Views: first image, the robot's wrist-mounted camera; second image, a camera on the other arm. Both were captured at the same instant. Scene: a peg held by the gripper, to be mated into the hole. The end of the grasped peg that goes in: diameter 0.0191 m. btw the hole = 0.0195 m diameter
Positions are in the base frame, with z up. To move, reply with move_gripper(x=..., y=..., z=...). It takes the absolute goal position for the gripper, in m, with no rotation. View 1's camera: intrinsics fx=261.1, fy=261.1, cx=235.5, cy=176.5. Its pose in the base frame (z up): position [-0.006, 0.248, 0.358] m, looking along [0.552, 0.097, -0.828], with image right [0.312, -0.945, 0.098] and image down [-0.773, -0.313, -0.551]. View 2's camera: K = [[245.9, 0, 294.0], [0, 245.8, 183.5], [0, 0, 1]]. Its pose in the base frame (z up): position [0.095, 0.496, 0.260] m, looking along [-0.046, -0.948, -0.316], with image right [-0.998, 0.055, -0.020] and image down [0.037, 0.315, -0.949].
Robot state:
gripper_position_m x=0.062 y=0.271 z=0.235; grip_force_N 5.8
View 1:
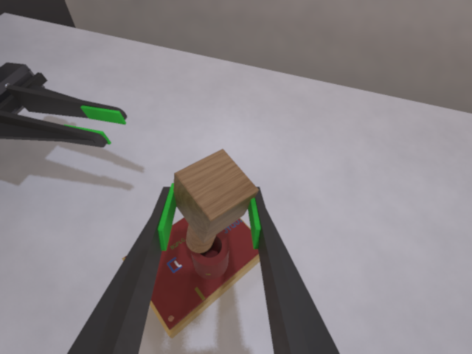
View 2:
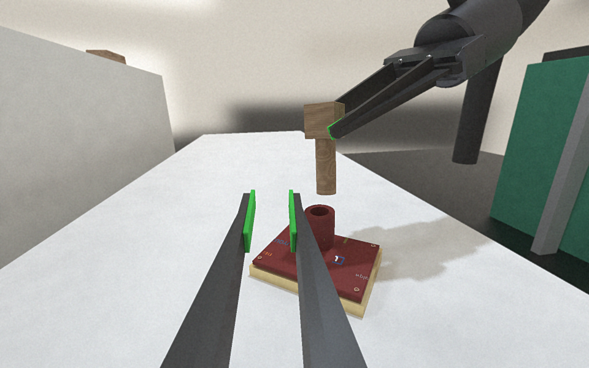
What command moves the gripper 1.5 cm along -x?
move_gripper(x=0.047, y=0.271, z=0.235)
